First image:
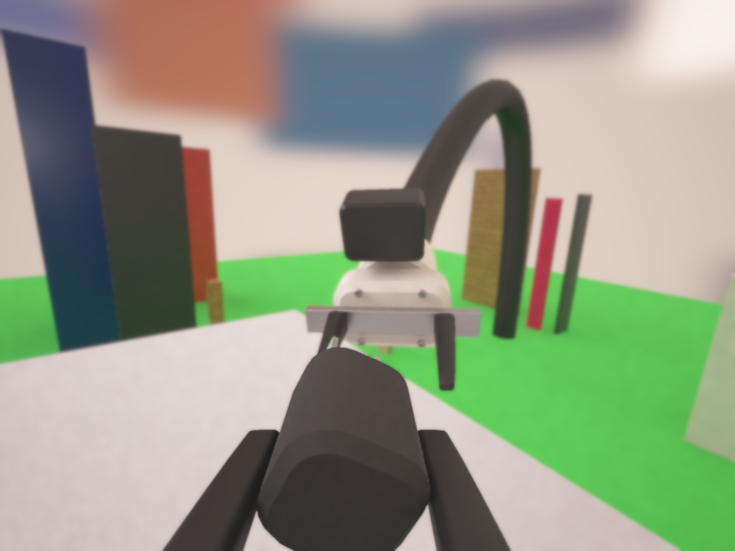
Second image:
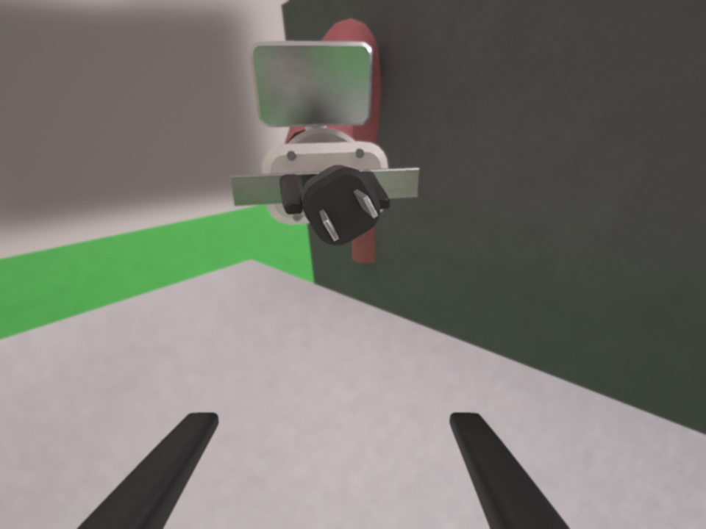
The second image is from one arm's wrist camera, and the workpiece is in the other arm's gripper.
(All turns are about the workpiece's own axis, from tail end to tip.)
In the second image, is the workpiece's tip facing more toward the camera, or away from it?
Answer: toward
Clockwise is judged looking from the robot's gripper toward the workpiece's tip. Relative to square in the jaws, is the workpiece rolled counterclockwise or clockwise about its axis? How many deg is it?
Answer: clockwise, 27.3°
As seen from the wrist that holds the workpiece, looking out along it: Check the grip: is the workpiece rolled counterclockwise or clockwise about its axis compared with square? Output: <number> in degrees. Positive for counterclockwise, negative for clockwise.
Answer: -27.3
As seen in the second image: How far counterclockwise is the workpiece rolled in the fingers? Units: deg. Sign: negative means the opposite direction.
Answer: +27.3
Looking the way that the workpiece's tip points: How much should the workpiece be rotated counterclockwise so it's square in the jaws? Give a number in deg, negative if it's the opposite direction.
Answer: +27.3
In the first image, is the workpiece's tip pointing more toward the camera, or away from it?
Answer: away
